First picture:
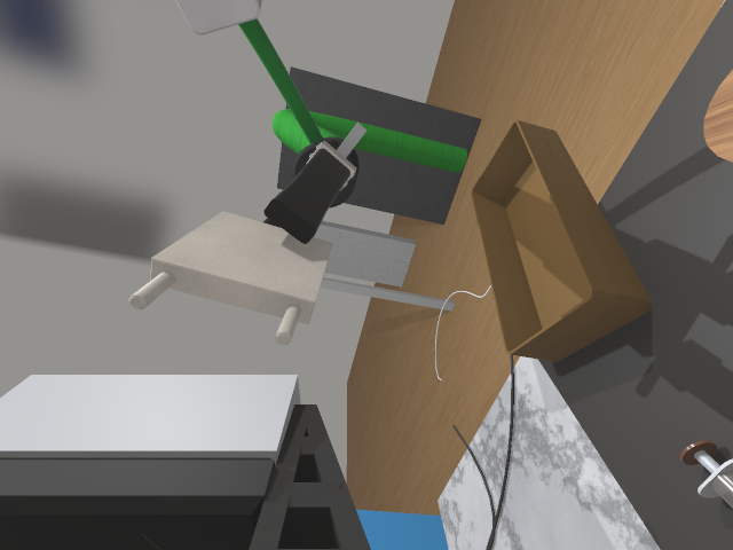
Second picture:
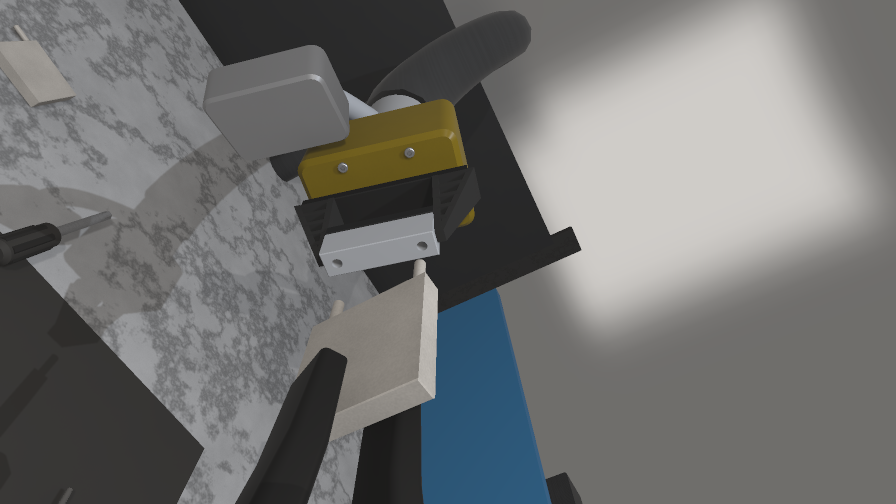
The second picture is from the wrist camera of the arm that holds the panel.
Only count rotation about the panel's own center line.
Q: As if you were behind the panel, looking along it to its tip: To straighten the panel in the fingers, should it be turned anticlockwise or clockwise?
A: Anticlockwise
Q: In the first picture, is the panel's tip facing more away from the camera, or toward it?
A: Toward
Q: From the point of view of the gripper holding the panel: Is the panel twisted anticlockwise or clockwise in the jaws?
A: Clockwise
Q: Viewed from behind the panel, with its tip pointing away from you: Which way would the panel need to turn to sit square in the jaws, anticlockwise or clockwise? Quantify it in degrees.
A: Anticlockwise, 23°
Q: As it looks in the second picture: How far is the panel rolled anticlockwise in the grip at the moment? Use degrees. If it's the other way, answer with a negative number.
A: -23
